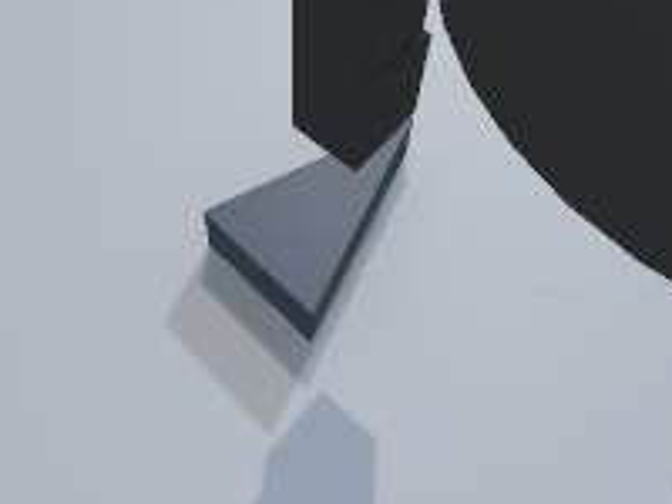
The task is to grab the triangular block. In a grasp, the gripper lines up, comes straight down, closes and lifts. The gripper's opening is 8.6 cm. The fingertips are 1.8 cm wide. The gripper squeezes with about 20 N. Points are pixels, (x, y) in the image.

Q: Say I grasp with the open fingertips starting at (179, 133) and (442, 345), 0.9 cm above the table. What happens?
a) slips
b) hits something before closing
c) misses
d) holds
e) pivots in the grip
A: d
